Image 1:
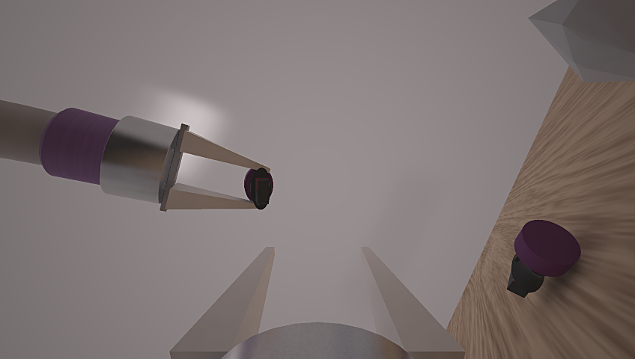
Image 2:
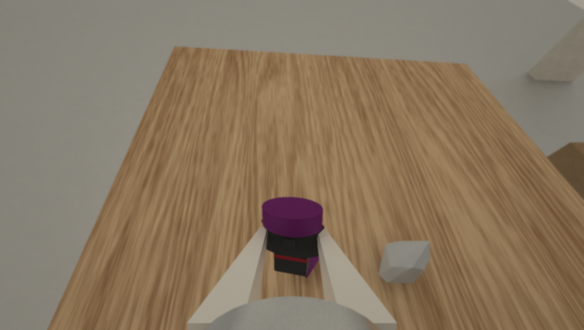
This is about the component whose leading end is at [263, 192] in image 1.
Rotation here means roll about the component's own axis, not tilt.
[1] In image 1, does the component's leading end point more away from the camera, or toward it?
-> toward

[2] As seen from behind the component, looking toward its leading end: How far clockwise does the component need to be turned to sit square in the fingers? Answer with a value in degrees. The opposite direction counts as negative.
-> -14.0
